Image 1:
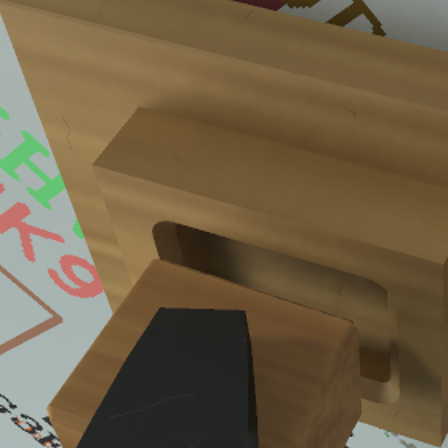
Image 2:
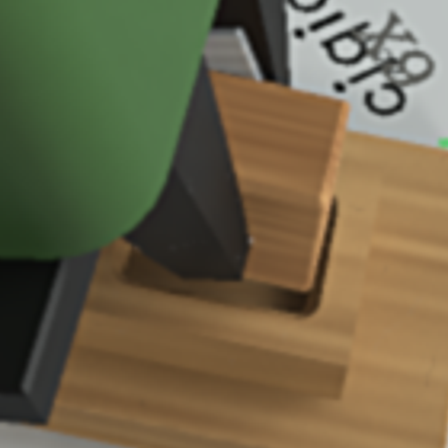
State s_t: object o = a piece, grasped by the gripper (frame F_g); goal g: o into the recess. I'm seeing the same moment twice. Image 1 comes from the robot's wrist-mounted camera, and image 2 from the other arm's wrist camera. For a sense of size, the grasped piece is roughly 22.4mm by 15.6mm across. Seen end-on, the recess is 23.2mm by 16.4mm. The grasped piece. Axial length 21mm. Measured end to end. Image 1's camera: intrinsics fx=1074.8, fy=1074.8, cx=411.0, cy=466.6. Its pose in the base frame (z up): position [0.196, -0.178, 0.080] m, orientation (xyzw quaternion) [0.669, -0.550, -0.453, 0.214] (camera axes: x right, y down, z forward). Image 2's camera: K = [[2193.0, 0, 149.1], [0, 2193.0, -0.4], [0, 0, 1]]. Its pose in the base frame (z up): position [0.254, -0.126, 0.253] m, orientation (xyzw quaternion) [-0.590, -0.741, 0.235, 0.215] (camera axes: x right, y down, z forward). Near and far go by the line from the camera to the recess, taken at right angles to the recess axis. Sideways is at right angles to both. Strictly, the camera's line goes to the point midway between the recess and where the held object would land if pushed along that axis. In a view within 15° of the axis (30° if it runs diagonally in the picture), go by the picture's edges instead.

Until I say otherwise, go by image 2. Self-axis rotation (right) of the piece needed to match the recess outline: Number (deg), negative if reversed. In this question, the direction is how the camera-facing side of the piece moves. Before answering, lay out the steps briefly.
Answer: Across its leading end, its midline runs from (153, 203) to (314, 241)
Matched to the recess, that would run from (153, 206) to (314, 239)
So it's rolled about 2° left
Answer: 2
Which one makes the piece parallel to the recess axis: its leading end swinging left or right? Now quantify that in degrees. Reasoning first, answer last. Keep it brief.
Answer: Leading end at (233, 222)
20 mm back along its center line: (245, 133)
If it were straight, that would be at (245, 133)
The difference has a component of 0.0 px left
At about 8.54 px/mm, that's 0.0 / 8.54 = 0.0 mm
Its back end leans asin(0.0 / 20) = 0° that way
Answer: 0 degrees
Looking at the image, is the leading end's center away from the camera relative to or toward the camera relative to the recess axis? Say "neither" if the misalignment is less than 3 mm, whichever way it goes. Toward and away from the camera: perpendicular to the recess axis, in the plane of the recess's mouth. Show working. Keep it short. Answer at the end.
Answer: Image 2: leading end at (233, 222), recess at (225, 234)
Image 1: leading end at (263, 334), recess at (279, 317)
Let g be the gap along the axis, d the offset away from image 2's camera, and s the offset to the right in image 2
s ≈ 0.8 mm
In image 2 it looks 1.6 mm out along the axis: 0.52 g + 0.85 d = 1.6
In image 1 it looks 2.3 mm out along the axis: 0.83 g + 0.48 d + 0.28 s = 2.3
Solving: g = 2.2 mm, d = 0.5 mm
Answer: neither
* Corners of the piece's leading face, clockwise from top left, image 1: (163, 259), (353, 320), (357, 403), (186, 346)
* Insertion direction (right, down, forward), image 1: [0.37, -0.78, 0.50]
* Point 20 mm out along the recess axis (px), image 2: (237, 146)
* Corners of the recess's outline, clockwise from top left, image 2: (148, 162), (327, 198), (305, 309), (120, 271)
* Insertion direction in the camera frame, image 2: [-0.04, 0.60, 0.80]
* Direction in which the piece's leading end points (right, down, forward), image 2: [-0.04, 0.60, 0.80]
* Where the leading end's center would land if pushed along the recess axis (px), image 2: (232, 232)
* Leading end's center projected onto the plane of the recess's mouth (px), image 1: (273, 318)
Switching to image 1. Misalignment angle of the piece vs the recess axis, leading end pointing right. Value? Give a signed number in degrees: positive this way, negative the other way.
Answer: 0
